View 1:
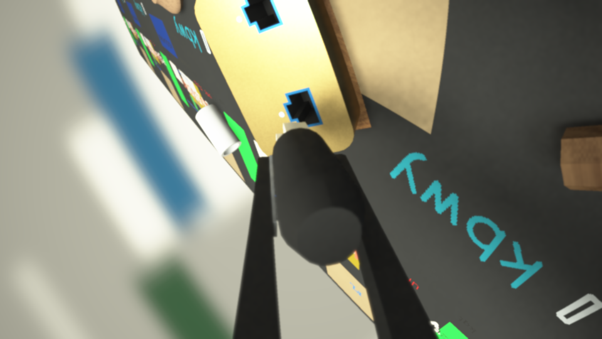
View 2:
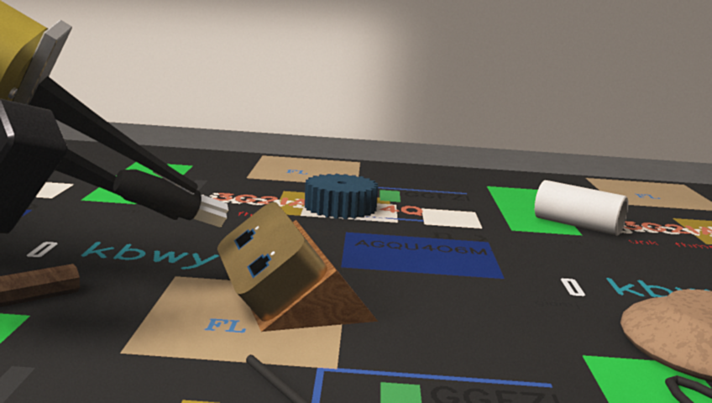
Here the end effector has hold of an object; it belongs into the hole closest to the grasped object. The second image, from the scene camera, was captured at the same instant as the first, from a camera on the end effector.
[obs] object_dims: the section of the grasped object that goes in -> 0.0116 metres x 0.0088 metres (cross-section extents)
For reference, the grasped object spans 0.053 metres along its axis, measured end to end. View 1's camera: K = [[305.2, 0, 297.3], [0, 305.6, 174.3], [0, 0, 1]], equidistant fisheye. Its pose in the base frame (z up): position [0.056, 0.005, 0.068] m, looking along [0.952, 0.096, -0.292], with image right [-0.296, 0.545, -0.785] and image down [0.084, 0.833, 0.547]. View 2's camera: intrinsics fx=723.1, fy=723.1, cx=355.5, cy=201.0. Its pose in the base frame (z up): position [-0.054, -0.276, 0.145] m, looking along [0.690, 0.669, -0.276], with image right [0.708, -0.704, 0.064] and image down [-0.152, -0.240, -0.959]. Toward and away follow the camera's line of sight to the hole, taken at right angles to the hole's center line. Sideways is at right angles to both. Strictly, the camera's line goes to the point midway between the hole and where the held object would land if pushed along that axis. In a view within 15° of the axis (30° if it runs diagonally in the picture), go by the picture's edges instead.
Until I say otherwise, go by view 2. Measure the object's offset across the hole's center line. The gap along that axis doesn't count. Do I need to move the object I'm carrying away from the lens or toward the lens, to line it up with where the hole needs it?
I need to move it toward the lens.
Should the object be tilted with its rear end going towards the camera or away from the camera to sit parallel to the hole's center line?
away
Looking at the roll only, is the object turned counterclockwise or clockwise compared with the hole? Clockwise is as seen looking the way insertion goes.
clockwise
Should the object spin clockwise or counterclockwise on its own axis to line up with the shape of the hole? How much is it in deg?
counterclockwise, 20°
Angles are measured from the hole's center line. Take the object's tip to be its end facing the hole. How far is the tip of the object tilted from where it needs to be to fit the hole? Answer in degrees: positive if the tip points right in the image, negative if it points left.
+29°
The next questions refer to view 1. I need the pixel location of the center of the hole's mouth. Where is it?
(304, 108)
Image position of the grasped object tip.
(294, 140)
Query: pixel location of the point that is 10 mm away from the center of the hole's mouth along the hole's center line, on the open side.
(295, 122)
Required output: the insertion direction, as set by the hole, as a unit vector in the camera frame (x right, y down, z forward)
[0.29, -0.61, 0.74]
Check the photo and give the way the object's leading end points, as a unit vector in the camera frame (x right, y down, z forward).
[-0.11, -0.37, 0.92]
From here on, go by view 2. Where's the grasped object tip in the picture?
(222, 214)
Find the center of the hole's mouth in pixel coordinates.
(243, 239)
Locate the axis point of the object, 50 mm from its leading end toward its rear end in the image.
(124, 182)
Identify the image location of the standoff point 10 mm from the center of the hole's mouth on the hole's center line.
(231, 225)
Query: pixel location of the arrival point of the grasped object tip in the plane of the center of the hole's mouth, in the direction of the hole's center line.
(242, 237)
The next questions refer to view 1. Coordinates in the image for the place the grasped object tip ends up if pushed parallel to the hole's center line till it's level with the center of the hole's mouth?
(307, 117)
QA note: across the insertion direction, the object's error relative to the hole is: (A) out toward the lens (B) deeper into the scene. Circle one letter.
B
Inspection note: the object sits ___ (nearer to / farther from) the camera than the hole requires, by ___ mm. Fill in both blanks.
Farther from, 2 mm
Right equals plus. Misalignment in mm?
3 mm
